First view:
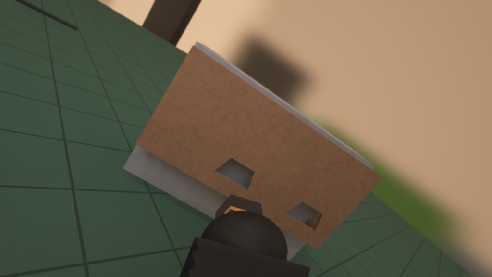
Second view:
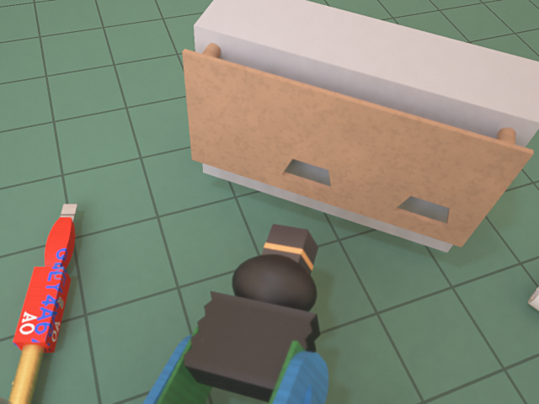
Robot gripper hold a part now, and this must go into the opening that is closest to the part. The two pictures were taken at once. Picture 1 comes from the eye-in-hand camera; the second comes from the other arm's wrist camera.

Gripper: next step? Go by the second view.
Tilt the part's rear end 2 deg left, pivoting on its leading end. Roll it 13 deg clockwise, as seen from its rear end. Move the part 2 mm left. Then slide it straight in.
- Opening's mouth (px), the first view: (237, 173)
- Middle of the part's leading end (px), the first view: (241, 207)
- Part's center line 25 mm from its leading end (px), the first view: (244, 260)
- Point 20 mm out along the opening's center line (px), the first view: (236, 195)
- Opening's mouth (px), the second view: (308, 173)
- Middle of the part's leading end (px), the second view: (292, 234)
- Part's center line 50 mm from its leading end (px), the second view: (242, 383)
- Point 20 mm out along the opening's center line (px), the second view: (291, 216)
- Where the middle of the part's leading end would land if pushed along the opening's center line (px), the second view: (314, 175)
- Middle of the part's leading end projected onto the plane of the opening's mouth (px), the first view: (241, 175)
